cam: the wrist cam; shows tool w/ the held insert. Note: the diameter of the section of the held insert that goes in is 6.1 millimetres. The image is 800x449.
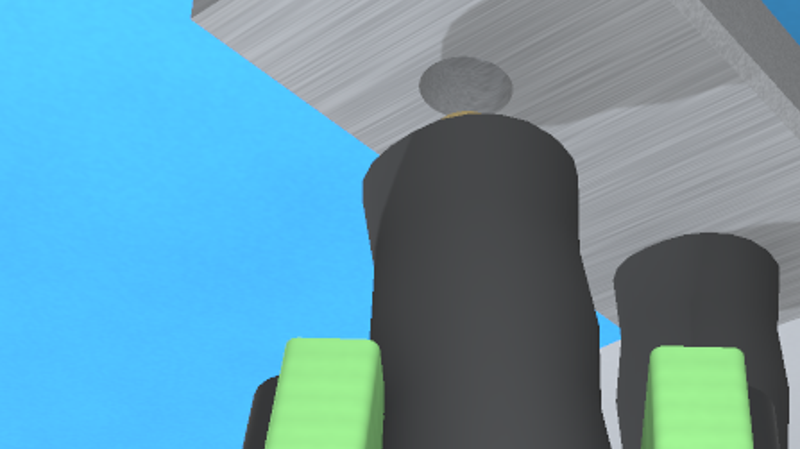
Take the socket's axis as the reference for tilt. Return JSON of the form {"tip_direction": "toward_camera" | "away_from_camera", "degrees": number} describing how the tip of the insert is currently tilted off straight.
{"tip_direction": "away_from_camera", "degrees": 4}
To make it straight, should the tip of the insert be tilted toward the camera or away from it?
The tip should be tilted 4° toward the camera.
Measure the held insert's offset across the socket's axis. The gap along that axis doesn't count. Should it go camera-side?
No.
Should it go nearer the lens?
No
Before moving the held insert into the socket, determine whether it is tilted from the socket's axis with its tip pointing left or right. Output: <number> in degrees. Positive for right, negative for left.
-5
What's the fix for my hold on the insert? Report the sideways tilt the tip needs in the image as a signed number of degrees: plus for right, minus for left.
5°
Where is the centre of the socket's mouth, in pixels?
(466, 88)
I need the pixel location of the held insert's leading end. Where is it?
(465, 135)
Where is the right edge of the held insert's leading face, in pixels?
(499, 134)
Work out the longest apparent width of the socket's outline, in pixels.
94
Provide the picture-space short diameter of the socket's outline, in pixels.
62
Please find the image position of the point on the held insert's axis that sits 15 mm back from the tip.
(481, 307)
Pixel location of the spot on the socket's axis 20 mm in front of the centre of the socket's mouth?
(458, 321)
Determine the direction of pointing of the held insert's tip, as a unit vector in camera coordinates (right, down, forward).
[-0.10, -0.88, 0.46]
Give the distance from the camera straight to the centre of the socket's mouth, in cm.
10.6 cm
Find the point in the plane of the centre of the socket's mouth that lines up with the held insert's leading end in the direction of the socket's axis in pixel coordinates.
(467, 76)
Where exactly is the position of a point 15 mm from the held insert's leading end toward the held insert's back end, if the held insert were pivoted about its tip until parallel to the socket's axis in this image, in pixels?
(459, 315)
